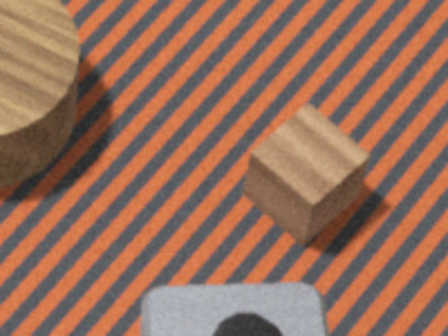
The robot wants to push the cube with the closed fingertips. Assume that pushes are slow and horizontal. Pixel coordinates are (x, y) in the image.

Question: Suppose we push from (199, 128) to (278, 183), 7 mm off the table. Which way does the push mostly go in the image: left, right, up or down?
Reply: right

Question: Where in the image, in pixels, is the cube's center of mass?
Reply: (305, 174)

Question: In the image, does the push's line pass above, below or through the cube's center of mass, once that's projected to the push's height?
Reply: Below it

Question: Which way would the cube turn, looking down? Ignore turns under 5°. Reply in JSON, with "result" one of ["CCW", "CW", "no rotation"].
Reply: {"result": "CCW"}
